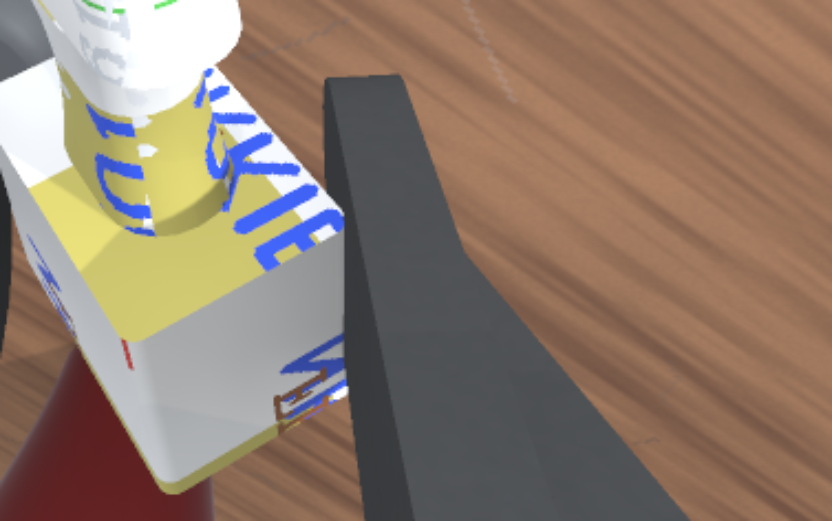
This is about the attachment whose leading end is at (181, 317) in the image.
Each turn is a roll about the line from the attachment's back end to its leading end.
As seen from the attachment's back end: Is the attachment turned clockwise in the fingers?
no

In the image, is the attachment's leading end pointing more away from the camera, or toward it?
away

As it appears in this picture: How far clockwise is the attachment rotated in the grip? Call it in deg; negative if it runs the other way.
-29

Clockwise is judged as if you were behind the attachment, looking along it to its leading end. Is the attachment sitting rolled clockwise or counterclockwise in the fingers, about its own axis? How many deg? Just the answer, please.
counterclockwise, 29 degrees

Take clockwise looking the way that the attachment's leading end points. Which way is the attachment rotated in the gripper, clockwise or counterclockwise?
counterclockwise
